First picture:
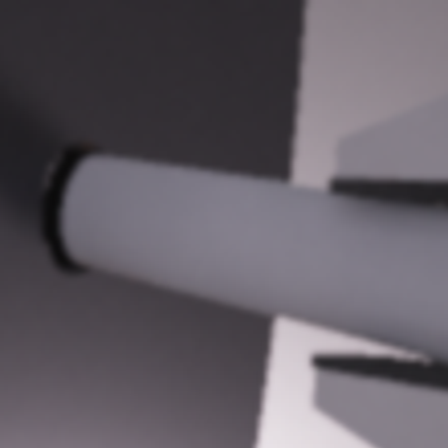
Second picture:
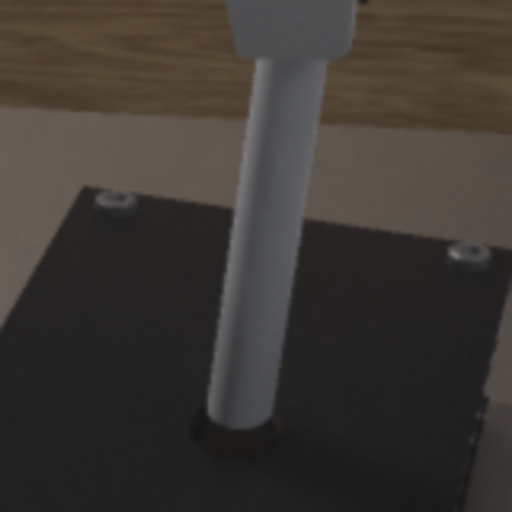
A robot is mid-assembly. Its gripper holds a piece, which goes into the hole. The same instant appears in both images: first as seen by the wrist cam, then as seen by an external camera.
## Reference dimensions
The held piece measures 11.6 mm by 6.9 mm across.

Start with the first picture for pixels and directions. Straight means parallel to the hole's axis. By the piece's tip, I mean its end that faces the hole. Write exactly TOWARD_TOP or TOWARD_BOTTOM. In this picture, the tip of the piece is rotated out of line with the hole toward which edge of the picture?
TOWARD_TOP
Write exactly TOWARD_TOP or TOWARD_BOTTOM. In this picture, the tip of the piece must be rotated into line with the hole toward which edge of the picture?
TOWARD_BOTTOM
